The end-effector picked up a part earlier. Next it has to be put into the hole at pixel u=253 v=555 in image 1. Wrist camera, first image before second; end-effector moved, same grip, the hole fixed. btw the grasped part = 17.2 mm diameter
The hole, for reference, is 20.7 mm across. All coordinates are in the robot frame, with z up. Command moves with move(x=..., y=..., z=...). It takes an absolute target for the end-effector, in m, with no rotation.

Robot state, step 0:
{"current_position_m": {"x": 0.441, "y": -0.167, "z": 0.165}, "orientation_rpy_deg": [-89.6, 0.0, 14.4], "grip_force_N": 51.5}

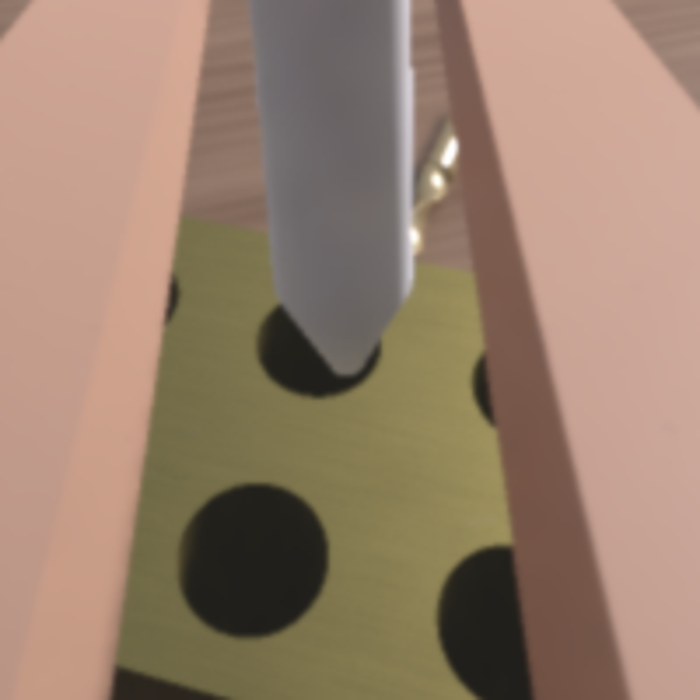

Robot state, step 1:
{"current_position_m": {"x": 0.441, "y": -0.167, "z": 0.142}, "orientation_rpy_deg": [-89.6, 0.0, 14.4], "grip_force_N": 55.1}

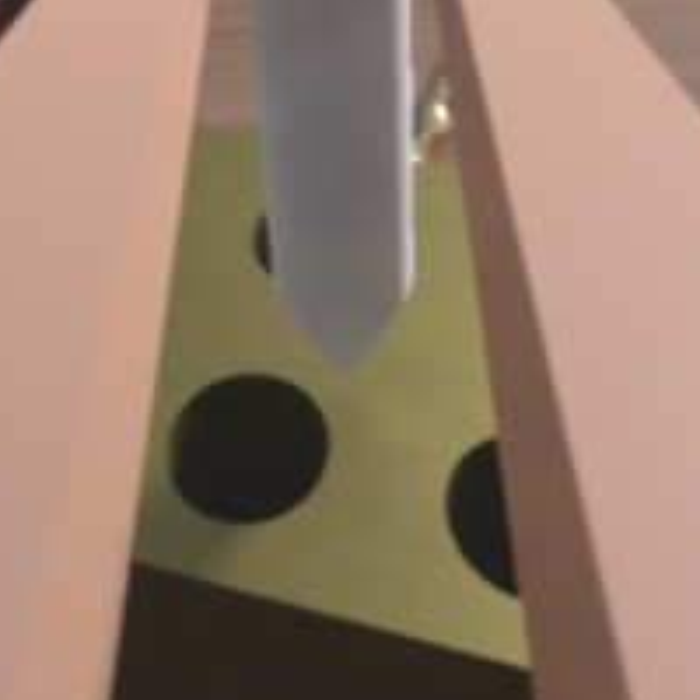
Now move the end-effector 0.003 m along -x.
move(x=0.438, y=-0.167, z=0.142)
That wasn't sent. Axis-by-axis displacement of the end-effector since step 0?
{"x": 0.000, "y": 0.000, "z": -0.023}
